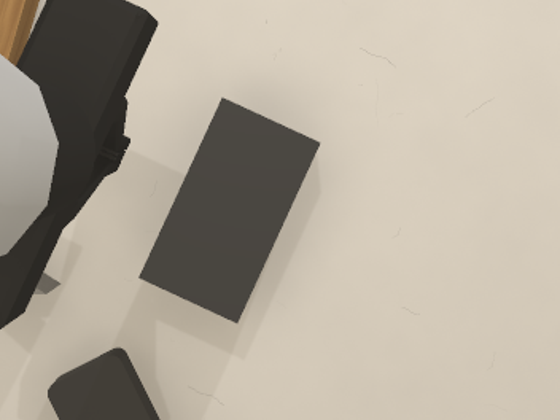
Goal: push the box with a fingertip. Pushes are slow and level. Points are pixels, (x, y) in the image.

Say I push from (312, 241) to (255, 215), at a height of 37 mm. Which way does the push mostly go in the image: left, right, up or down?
left

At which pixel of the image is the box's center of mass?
(232, 205)

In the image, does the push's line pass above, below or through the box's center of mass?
Through it

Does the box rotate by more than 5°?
No
